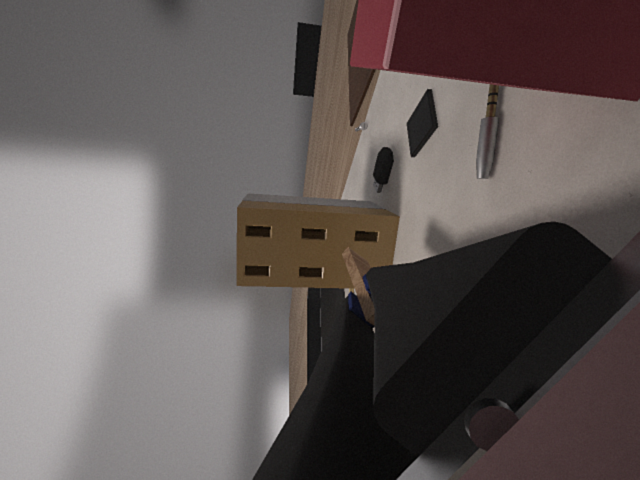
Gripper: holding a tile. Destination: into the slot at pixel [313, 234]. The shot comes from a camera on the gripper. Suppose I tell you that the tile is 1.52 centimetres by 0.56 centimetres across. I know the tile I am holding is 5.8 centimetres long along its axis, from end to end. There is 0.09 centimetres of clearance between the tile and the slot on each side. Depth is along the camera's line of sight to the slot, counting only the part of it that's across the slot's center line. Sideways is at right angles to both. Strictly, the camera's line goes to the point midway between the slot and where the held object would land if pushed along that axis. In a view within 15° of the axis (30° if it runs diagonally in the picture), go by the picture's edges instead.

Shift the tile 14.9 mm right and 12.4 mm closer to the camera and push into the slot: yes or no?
No. That move goes the wrong way. Swing the tile's rear end 5.8° right and 7.9° closer to the camera, pivoting on its tip. Twist it 34.0° counterclockwise, as seen from its rear end. Move the tile 14.9 mm left and 12.4 mm closer to the camera. Then slide it straight in.

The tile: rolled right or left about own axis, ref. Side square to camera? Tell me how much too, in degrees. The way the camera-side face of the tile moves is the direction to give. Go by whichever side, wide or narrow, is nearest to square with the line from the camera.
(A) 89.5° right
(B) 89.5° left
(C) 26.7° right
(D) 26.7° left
D

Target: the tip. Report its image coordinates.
(354, 257)

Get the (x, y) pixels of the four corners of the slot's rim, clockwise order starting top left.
(301, 228), (326, 229), (325, 239), (301, 238)

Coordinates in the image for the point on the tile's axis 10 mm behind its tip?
(358, 265)

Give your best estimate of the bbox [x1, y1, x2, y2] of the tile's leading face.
[341, 246, 367, 267]

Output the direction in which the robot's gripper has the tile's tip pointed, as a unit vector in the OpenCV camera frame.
[-0.11, -0.43, 0.90]

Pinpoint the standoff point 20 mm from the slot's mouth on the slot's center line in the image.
(317, 241)

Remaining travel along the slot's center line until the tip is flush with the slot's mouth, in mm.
Hard to tell from this far: roughly 28 to 51 mm. A closer look would settle it.

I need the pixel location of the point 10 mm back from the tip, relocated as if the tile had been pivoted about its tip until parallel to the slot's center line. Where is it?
(358, 263)

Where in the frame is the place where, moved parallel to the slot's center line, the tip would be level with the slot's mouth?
(340, 237)

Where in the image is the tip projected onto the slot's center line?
(321, 253)
